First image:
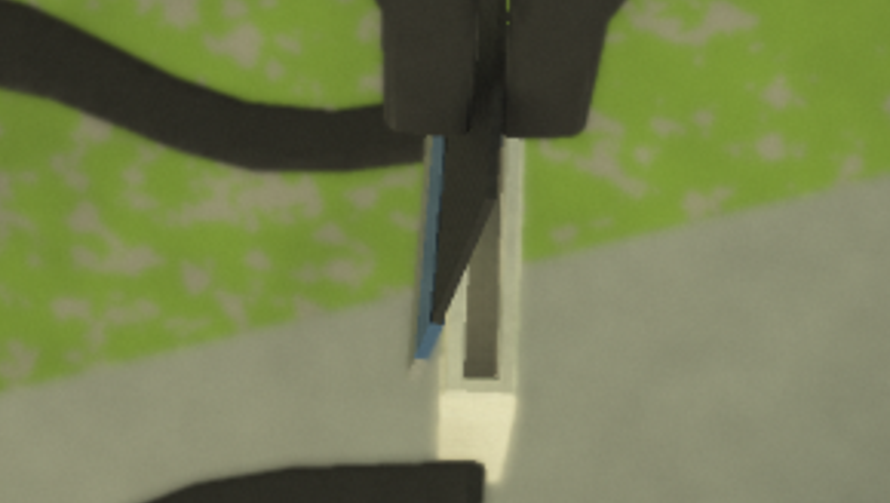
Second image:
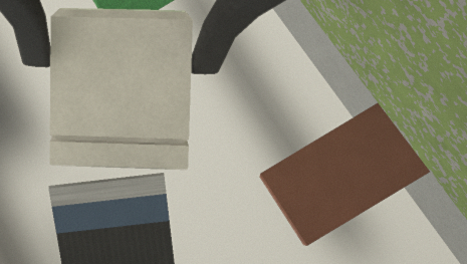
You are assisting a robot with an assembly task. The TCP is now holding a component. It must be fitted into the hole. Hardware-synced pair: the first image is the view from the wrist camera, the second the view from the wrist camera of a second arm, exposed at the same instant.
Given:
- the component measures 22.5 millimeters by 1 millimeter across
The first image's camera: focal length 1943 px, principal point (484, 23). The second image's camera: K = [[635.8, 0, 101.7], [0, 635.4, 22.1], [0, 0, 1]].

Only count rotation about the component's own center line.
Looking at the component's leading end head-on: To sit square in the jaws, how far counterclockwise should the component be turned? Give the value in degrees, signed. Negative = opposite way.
-2

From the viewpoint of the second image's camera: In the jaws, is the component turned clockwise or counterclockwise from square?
counterclockwise

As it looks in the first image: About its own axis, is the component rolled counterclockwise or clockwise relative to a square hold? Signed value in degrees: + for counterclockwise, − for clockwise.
-2
